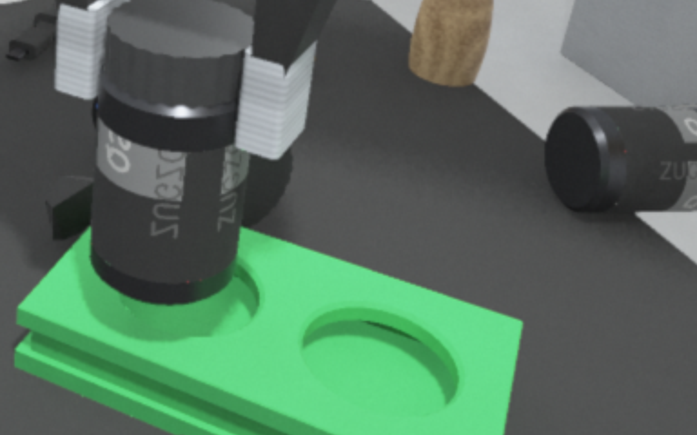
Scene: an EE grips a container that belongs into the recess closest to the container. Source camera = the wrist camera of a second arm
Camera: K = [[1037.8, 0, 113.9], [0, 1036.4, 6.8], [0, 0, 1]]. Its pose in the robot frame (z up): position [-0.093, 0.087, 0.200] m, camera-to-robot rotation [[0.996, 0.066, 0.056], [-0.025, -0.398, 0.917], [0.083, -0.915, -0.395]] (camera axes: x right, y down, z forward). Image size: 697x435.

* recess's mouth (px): (188, 284)
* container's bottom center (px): (162, 263)
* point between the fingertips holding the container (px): (176, 108)
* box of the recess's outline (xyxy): [117, 241, 260, 333]
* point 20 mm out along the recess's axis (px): (197, 223)
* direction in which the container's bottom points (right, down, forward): [-0.05, 0.92, 0.39]
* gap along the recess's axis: 16 mm
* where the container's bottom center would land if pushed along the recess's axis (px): (155, 312)

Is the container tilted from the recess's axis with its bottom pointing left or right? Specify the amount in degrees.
right, 1.7°

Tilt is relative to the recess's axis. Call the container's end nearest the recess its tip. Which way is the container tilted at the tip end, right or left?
Right

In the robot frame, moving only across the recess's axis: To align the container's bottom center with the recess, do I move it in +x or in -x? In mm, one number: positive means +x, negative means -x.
+10

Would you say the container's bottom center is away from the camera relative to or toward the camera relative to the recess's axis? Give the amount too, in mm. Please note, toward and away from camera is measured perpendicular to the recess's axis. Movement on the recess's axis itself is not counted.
toward, 13 mm

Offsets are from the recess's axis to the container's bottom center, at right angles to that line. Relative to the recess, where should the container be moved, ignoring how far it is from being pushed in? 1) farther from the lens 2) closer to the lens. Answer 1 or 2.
1

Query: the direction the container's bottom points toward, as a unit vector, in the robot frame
[0.03, -0.01, -1.00]

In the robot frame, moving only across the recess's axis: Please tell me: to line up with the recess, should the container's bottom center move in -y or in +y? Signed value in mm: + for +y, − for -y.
+12

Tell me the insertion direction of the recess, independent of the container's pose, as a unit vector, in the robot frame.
[0.00, 0.00, -1.00]
